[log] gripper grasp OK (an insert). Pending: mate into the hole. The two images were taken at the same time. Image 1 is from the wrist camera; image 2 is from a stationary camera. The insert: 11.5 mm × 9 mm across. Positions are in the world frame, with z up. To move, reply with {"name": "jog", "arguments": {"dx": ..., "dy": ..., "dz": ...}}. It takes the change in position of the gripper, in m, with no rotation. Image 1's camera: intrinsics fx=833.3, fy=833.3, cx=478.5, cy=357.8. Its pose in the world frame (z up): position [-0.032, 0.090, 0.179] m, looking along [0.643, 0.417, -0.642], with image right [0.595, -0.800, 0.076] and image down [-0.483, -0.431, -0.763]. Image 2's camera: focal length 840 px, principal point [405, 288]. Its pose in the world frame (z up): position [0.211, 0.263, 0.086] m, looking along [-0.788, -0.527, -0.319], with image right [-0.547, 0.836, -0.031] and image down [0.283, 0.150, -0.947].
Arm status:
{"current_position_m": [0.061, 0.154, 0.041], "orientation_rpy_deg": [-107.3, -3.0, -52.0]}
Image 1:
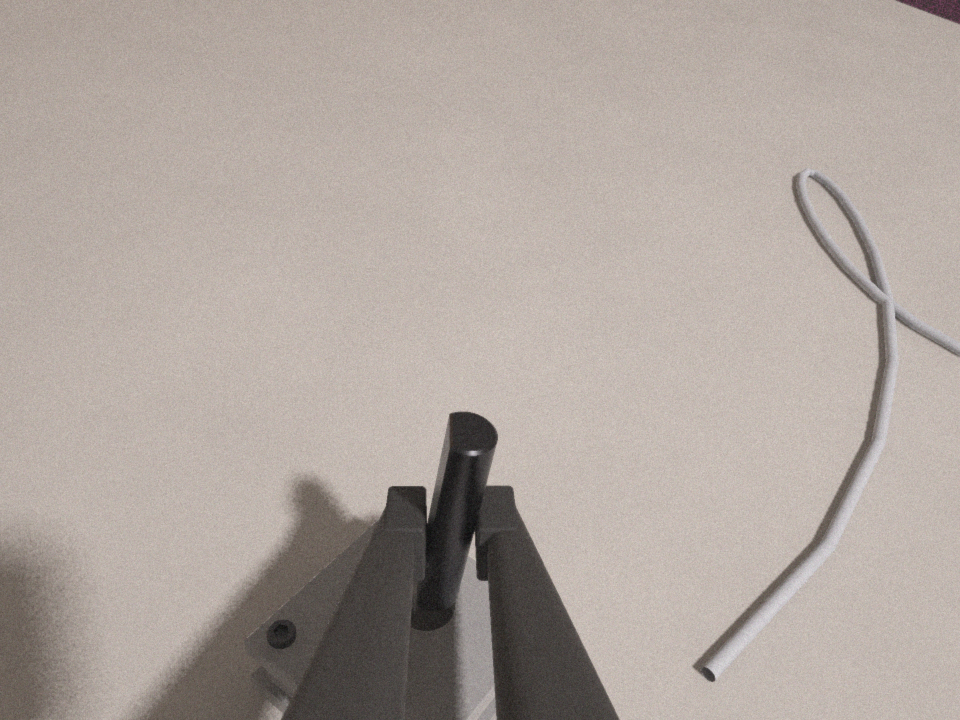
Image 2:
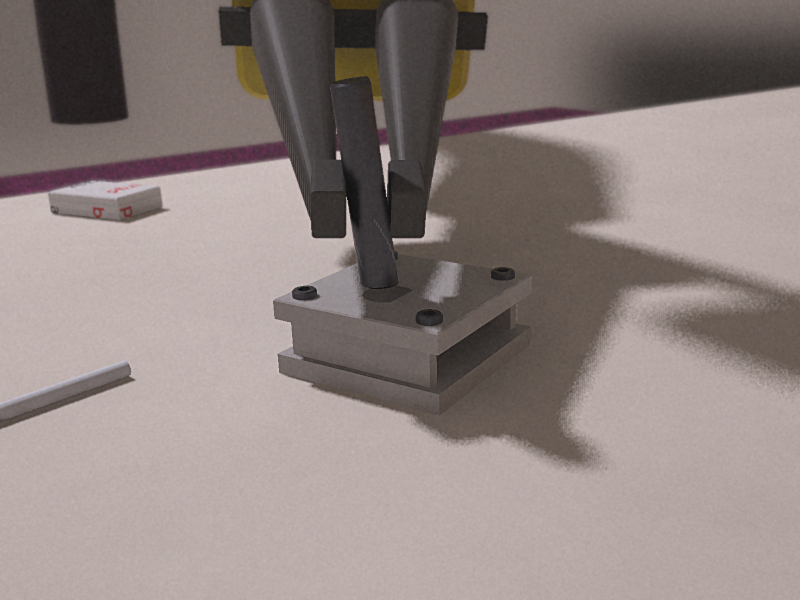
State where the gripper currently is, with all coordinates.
[0.061, 0.154, 0.041]
